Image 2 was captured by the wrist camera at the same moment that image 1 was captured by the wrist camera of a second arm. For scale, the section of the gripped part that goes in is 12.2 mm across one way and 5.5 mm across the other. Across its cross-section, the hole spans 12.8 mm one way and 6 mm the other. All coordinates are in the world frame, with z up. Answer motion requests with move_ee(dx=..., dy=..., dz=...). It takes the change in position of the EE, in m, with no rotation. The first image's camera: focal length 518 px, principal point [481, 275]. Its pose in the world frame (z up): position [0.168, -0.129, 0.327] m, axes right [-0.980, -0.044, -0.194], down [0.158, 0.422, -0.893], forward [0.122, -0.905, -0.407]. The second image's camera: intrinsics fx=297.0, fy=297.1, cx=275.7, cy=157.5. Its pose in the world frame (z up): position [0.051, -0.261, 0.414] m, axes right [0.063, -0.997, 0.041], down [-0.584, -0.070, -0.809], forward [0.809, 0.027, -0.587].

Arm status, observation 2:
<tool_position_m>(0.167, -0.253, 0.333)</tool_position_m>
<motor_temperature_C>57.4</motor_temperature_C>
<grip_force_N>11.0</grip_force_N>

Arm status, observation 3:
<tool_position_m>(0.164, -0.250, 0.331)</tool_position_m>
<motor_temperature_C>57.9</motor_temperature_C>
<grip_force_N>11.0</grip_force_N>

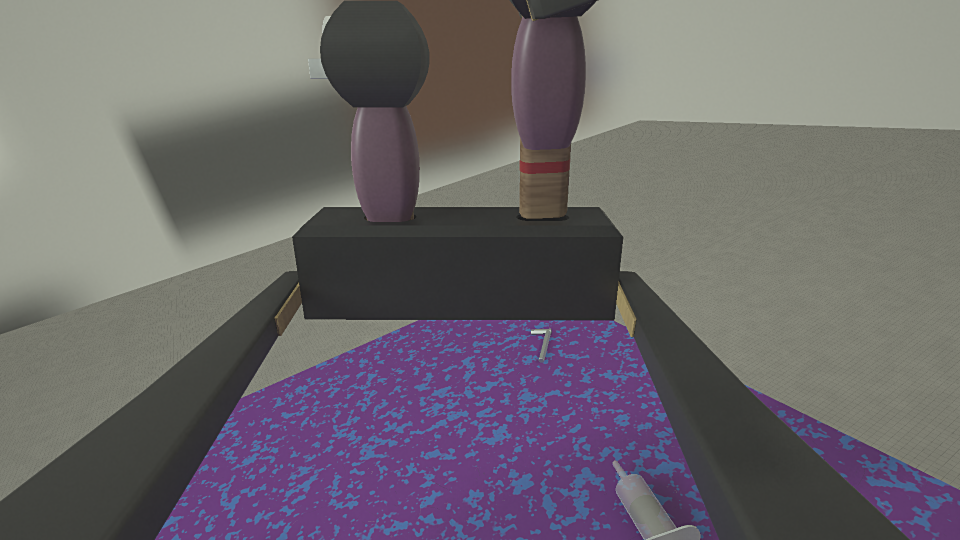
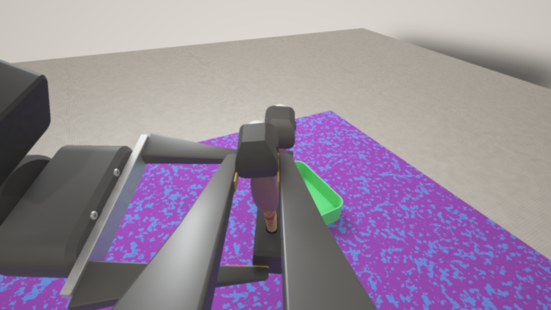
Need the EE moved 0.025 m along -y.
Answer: move_ee(dx=0.000, dy=-0.025, dz=0.000)
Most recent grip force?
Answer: 11.0 N
